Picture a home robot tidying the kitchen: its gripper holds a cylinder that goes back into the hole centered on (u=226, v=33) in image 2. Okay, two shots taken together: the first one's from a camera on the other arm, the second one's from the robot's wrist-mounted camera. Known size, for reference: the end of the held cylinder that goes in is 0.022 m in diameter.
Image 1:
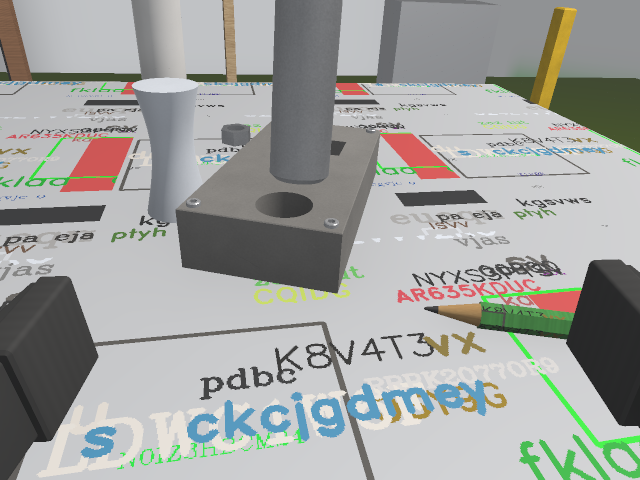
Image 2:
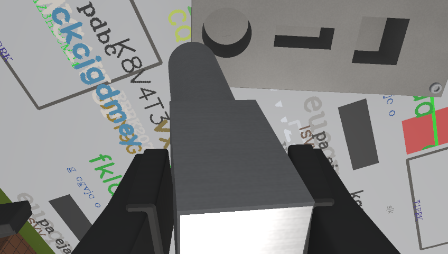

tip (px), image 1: (298, 178)
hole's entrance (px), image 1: (284, 204)
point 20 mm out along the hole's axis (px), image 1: (284, 159)
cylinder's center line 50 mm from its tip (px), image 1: (307, 32)
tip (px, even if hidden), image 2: (192, 64)
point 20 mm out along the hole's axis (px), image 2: (227, 44)
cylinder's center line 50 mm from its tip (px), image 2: (204, 112)
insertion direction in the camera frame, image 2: [-0.01, -0.48, 0.88]
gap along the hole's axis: 19.8 mm
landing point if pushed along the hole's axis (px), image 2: (195, 51)
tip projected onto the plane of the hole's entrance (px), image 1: (297, 224)
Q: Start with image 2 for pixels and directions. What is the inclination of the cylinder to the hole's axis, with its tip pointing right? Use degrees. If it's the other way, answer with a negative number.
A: -9
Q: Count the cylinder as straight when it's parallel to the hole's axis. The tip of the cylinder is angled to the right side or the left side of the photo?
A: It is angled to the left side.
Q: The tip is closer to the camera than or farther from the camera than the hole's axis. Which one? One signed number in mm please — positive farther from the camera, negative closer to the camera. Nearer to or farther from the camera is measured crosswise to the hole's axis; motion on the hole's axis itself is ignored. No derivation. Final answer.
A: 10.9
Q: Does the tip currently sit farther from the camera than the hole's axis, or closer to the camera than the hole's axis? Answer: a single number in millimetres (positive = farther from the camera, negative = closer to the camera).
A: 10.9
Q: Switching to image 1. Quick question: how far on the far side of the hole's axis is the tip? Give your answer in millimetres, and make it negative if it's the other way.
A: -17.4
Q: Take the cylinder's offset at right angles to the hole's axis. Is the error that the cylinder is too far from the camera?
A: No
